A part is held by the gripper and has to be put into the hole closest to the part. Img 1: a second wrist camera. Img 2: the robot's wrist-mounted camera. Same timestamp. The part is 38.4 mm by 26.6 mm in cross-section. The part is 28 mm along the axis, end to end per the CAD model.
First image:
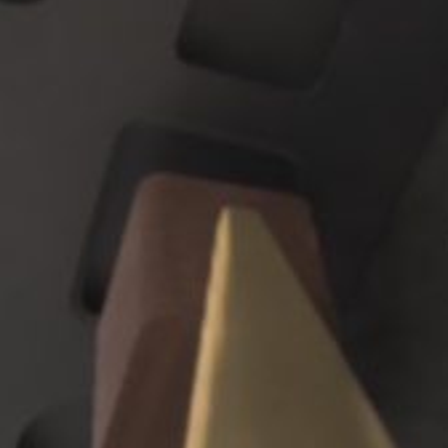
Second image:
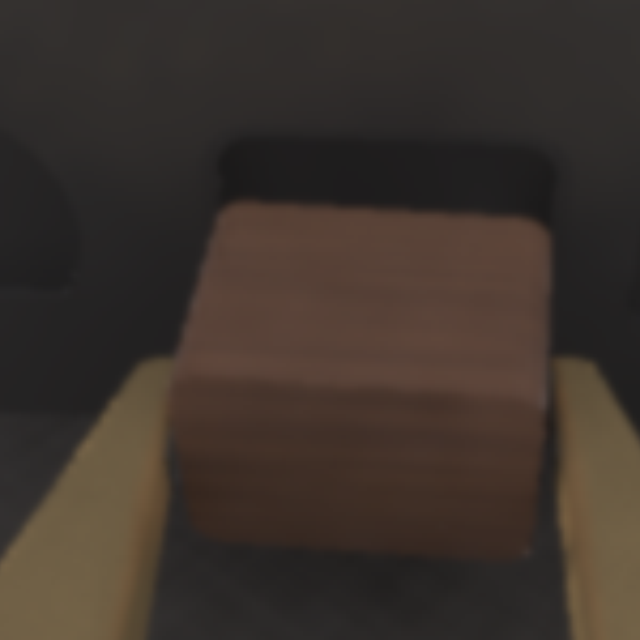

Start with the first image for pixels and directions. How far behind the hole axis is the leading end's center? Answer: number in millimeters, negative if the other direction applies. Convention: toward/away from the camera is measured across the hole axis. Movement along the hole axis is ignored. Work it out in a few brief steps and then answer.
The first image: leading end at [198, 276], hole at [184, 243]
The second image: leading end at [384, 298], hole at [385, 242]
Let g be the gap along the axis, d the offset away from the first image's camera, and s the offset to the right in the first image
s ≈ 1.9 mm
In the first image it looks 5.4 mm out along the axis: 0.59 g + 0.81 d - 0.01 s = 5.4
In the second image it looks 0.0 mm across the axis (right is positive): -0.95 d + 0.31 s = 0.0
Solving: g = 8.3 mm, d = 0.6 mm
Answer: +0.6
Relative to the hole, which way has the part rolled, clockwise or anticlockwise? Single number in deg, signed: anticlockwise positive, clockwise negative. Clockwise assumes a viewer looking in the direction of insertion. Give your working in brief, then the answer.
Across its leading end, its midline runs from [116, 264] to [277, 288]
Matched to the hole, that would run from [117, 261] to [275, 290]
So it's rolled about 2° anticlockwise
Answer: +2
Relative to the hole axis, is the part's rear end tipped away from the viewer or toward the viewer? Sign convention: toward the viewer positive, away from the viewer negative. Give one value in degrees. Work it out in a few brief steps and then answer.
If it were straight, the part would be seen about 38° from end-on
It's seen about 44° from end-on
Its rear end leans 44 - 38 = 6° away from the viewer, so its leading end points toward the viewer
Answer: -6
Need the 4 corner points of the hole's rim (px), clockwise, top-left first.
[133, 120], [306, 163], [228, 346], [75, 315]
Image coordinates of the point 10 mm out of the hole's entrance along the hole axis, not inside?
[186, 280]
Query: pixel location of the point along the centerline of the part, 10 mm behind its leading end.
[202, 323]
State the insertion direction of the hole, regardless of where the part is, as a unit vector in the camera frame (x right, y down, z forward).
[-0.04, -0.53, 0.85]
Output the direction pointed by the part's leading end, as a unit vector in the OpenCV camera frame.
[-0.06, -0.62, 0.78]
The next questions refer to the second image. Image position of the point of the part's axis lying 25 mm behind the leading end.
[359, 453]
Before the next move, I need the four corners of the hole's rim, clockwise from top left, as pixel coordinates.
[214, 138], [561, 150], [535, 335], [226, 326]
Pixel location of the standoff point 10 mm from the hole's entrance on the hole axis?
[384, 294]
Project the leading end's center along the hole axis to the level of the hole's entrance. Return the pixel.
[385, 255]
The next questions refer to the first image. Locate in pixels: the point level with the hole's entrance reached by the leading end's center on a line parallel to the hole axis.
[196, 245]
